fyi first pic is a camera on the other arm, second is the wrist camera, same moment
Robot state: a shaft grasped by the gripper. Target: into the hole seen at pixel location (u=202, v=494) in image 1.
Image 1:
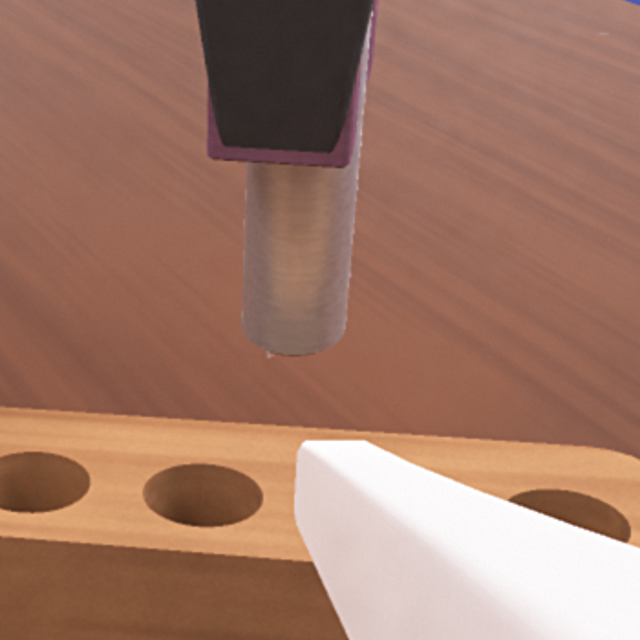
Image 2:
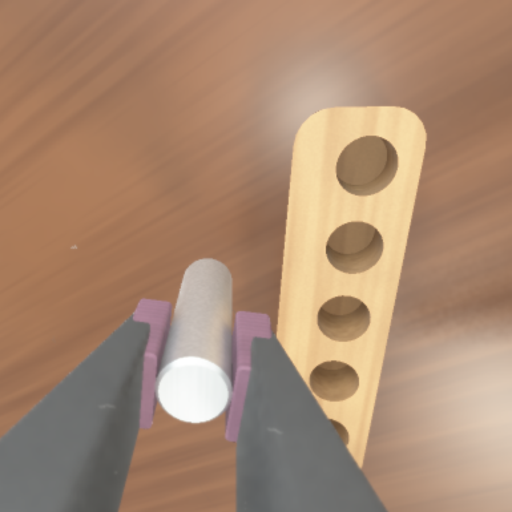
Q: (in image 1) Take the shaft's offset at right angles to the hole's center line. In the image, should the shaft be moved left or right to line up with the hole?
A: Left
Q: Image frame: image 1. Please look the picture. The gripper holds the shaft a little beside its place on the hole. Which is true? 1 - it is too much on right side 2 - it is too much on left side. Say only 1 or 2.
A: 1
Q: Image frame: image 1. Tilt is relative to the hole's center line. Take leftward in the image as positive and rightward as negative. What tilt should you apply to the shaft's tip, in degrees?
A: 2°
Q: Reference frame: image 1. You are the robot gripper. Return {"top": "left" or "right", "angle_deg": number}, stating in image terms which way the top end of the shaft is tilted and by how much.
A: {"top": "left", "angle_deg": 2}
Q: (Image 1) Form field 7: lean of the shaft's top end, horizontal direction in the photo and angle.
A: Left, 2°
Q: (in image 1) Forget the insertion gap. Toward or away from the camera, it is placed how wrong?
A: Too far away from the camera
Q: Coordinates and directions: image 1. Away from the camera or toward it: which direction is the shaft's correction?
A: Toward the camera.
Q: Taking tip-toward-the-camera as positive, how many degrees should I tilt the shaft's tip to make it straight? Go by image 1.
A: 9 degrees
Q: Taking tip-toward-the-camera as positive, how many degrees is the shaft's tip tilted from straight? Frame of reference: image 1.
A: -9 degrees
